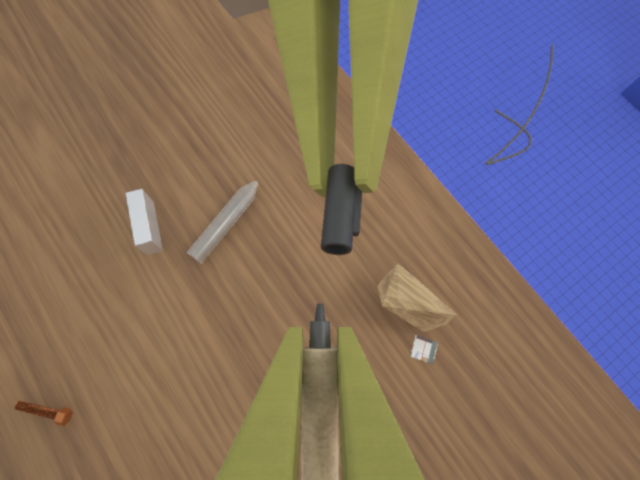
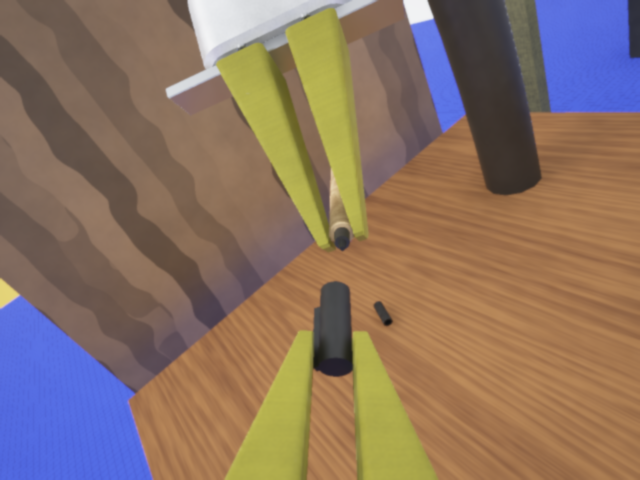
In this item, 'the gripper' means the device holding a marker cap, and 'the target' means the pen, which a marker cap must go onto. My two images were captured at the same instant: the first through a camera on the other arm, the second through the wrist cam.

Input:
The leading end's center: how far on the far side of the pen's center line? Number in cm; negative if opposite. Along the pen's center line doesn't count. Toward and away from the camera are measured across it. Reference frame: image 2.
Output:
+0.82
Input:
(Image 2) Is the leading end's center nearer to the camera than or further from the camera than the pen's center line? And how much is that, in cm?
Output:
further, 0.82 cm
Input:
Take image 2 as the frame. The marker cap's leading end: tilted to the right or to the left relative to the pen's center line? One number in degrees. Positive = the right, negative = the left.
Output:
0
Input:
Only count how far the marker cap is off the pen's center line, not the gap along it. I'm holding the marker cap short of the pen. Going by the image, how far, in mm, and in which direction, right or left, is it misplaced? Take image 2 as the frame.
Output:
3.2 mm, left
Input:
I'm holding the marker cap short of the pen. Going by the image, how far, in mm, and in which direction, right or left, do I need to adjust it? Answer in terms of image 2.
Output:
3.2 mm, right
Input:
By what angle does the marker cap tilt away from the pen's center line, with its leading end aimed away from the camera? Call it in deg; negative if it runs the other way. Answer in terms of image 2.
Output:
-16
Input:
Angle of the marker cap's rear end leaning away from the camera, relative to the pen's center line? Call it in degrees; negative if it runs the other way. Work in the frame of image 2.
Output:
+16
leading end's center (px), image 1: x=336, y=249
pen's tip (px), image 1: x=320, y=303
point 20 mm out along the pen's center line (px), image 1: x=320, y=245
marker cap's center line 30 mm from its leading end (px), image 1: x=342, y=179
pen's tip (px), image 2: x=342, y=248
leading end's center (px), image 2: x=335, y=290
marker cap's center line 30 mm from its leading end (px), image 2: x=335, y=358
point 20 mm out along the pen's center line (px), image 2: x=343, y=273
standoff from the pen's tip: 1.95 cm
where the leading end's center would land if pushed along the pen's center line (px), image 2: x=335, y=266
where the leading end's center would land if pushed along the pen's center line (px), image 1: x=336, y=303
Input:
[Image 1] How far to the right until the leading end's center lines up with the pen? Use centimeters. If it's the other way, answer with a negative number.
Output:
-0.57
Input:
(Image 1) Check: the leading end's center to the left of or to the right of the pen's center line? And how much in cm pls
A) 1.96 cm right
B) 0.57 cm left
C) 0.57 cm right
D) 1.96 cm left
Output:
C
